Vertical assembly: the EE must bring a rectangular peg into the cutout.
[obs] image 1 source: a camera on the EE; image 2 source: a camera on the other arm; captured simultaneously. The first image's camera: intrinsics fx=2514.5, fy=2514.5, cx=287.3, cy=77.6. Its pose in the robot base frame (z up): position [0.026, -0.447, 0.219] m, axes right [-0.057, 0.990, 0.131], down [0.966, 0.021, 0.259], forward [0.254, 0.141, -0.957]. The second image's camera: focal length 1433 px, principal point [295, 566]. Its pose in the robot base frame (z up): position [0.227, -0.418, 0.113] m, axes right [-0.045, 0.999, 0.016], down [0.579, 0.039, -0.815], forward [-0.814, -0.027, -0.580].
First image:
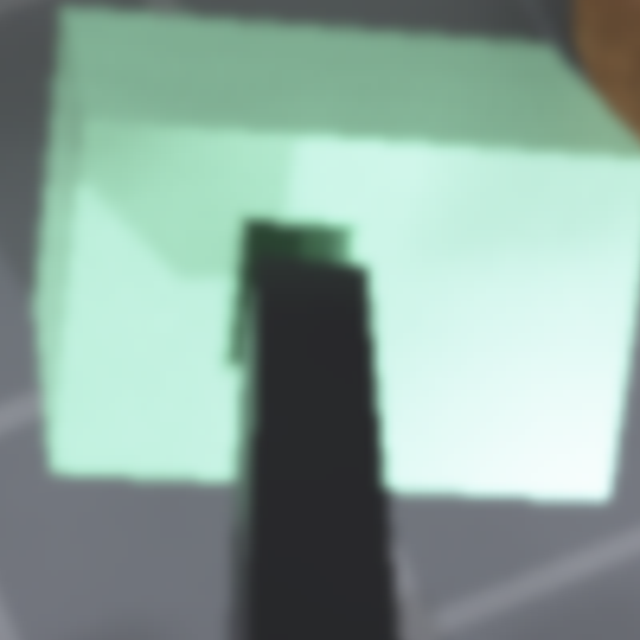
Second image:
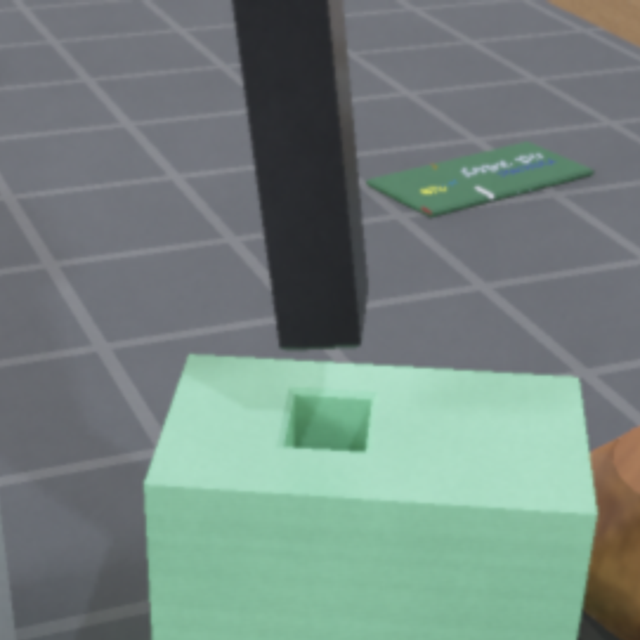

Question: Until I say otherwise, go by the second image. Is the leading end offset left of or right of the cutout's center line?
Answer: left

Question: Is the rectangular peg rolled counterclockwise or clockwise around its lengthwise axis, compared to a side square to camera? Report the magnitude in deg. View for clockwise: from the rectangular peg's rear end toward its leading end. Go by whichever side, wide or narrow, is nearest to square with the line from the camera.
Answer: clockwise, 8 degrees

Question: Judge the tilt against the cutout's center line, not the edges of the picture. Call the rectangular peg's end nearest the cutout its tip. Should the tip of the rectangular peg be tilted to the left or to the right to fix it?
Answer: The tip should be tilted to the left.

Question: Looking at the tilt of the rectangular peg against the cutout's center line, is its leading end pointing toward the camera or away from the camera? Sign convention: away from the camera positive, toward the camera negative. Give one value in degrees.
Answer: 4

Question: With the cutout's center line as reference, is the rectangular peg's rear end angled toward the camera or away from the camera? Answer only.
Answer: toward

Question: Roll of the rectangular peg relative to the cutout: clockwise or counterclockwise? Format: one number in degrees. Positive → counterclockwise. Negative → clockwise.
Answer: 0

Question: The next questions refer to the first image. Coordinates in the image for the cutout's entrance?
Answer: [291, 296]

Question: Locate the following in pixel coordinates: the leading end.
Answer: [302, 327]

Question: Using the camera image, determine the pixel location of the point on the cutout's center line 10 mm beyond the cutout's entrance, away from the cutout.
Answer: [309, 343]

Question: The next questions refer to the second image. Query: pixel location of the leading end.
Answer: [325, 323]

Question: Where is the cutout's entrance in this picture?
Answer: [329, 418]

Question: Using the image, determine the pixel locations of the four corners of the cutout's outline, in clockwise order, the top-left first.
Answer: [294, 389], [372, 394], [366, 449], [283, 444]

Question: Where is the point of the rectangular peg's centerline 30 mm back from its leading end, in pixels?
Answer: [293, 35]

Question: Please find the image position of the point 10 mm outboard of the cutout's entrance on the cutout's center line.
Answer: [331, 334]

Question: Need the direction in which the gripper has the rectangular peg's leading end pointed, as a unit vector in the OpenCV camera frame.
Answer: [0.11, 0.77, 0.63]

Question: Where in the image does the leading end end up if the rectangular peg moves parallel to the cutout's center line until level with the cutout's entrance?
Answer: [323, 411]

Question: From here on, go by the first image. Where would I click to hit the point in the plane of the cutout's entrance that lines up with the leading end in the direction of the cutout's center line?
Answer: [284, 279]
